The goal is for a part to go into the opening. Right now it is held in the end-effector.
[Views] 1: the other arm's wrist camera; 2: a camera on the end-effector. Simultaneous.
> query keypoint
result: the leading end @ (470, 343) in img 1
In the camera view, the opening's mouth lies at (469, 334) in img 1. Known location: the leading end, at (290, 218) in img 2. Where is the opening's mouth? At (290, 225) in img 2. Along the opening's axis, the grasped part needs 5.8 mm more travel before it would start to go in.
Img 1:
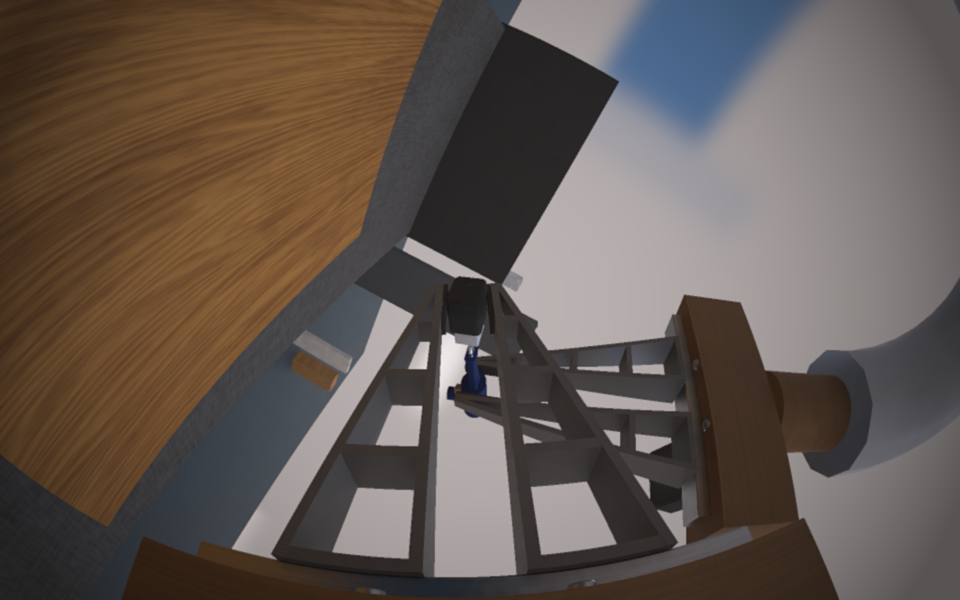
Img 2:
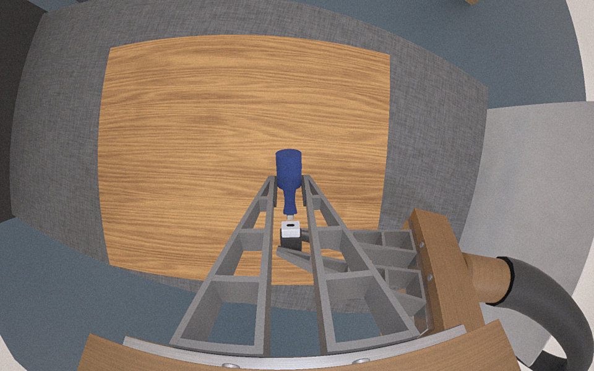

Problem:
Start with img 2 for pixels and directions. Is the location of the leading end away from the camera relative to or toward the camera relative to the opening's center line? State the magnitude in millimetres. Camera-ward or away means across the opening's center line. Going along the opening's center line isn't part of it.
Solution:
0.0 mm

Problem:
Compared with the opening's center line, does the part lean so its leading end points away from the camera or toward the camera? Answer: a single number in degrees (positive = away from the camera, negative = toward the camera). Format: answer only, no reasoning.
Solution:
0
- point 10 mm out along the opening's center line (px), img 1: (471, 350)
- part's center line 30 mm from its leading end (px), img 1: (473, 385)
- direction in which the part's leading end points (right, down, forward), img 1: [-0.03, -0.74, -0.67]
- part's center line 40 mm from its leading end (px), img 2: (288, 166)
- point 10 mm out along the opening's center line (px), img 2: (290, 214)
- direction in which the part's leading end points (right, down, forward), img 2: [0.01, 0.83, 0.55]
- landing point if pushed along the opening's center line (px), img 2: (290, 225)
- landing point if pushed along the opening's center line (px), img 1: (469, 334)
